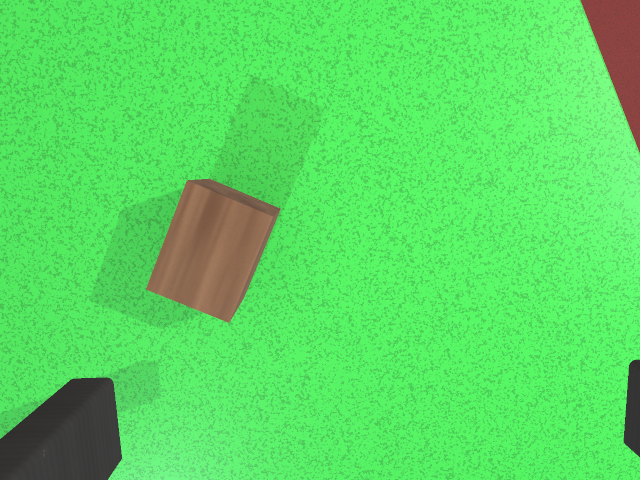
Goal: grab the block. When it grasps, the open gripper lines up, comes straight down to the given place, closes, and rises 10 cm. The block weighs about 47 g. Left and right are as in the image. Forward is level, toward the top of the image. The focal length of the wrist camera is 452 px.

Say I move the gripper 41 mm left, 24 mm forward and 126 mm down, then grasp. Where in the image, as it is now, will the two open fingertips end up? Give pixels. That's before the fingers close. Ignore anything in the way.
(145, 229) and (368, 222)

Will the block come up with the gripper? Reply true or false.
true
